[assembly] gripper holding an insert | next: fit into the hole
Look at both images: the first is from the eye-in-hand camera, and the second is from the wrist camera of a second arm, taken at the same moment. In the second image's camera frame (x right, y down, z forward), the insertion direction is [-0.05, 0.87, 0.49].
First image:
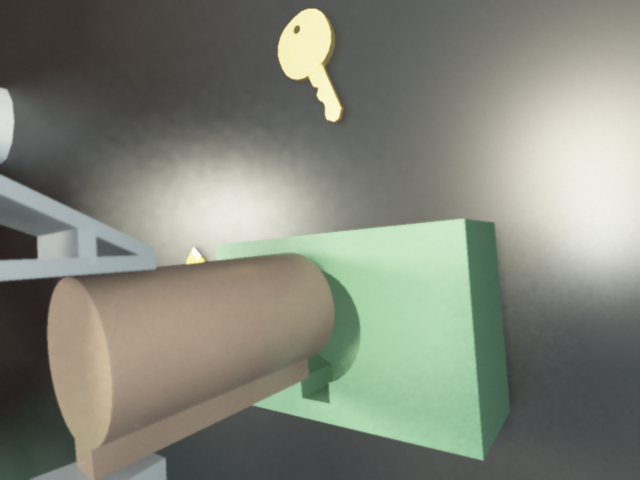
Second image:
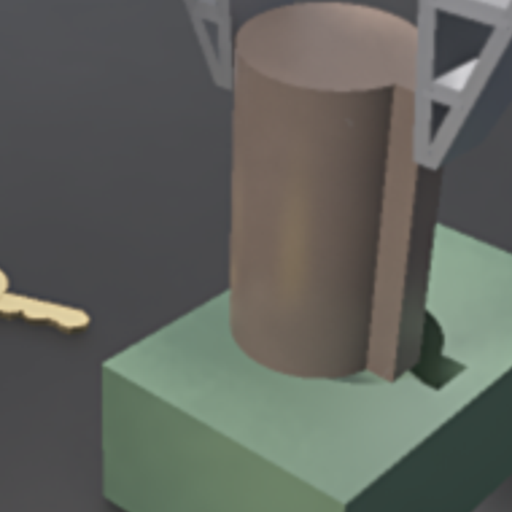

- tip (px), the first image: x=292, y=305
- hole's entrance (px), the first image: x=310, y=325
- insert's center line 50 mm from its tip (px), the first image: x=148, y=342
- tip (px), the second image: x=313, y=323
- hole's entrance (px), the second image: x=355, y=330
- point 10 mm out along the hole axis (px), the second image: x=359, y=291
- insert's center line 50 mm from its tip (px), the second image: x=327, y=118
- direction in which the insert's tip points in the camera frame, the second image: [-0.03, 0.83, 0.56]
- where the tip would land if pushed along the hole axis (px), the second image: x=313, y=329
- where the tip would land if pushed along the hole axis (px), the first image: x=295, y=304
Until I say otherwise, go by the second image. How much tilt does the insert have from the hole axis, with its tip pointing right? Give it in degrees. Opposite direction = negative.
1
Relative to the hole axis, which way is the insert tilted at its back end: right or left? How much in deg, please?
left, 1°
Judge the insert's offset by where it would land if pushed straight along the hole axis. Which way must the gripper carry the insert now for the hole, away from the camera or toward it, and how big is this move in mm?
Away from the camera, 1.1 mm.
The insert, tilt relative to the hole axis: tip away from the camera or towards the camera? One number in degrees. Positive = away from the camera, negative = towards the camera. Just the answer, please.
5
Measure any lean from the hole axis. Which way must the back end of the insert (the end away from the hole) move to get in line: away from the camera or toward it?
Away from the camera
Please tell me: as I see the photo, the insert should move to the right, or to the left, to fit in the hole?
To the right
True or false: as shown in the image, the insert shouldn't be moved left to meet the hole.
True
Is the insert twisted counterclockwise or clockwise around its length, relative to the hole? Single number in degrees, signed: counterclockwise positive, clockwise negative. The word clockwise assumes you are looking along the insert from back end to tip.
0
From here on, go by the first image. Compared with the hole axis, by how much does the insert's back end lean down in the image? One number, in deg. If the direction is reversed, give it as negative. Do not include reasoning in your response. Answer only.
1
